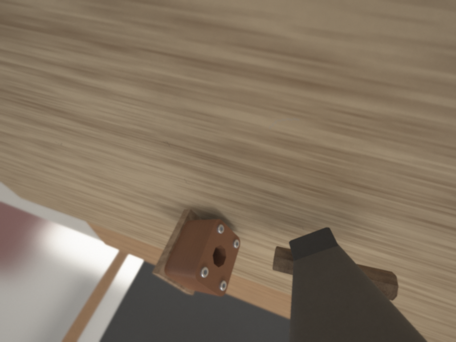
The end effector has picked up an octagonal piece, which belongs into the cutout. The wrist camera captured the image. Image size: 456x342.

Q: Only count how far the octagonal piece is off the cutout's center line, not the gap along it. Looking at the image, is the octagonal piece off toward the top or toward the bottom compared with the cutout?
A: It's off toward the top of the image.
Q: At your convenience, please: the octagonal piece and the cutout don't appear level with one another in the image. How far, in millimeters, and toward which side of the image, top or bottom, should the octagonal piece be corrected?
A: Toward the bottom, 1.3 mm
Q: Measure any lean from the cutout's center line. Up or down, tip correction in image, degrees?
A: Down 9°
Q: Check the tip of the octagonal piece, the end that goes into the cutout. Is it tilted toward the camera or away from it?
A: Toward the camera
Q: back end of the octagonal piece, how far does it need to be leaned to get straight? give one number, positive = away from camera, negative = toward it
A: -24°
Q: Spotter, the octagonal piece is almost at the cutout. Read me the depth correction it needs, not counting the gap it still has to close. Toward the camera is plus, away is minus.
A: -7.2 mm
